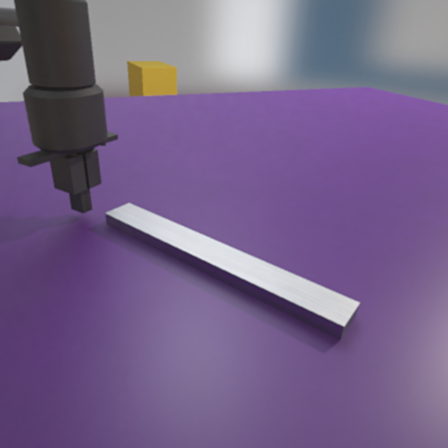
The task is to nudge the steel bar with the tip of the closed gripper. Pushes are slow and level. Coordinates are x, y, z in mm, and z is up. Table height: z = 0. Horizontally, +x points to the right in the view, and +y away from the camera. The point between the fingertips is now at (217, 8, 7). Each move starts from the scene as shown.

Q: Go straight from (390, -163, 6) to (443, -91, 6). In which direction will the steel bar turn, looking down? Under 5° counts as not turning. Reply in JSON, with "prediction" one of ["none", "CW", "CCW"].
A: {"prediction": "CCW"}

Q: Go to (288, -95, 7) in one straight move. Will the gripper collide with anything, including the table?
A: No.

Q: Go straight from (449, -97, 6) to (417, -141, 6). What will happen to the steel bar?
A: It slides, and turns clockwise by about 15° (seen from above).

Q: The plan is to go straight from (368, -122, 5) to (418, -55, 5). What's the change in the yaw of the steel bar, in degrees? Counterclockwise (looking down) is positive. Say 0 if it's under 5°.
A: 32

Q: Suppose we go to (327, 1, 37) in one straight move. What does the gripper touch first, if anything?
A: Nothing
